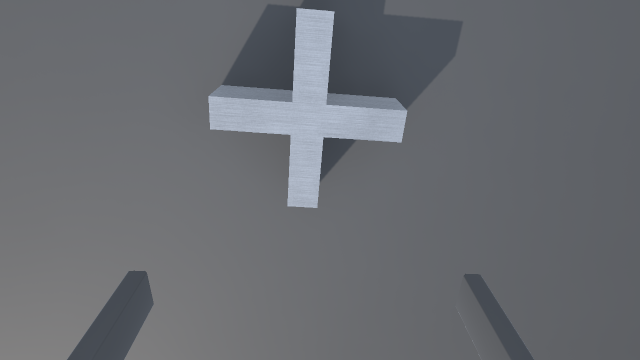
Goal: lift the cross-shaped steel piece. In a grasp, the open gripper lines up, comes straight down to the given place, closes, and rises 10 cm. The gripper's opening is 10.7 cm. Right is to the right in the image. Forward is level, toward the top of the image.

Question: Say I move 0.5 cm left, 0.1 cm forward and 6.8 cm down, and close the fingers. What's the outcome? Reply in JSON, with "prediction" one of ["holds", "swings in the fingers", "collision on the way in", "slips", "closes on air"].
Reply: {"prediction": "closes on air"}

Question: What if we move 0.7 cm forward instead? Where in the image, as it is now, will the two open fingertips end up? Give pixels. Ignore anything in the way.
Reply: [147, 268] and [461, 271]

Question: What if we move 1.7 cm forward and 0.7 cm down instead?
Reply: [150, 231] and [458, 235]

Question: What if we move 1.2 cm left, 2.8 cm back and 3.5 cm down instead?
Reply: [168, 281] and [395, 283]

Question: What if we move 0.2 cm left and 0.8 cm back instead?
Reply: [150, 302] and [448, 304]

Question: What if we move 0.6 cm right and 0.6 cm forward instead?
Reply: [166, 272] and [477, 275]

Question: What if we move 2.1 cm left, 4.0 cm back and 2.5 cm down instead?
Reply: [144, 316] and [378, 317]
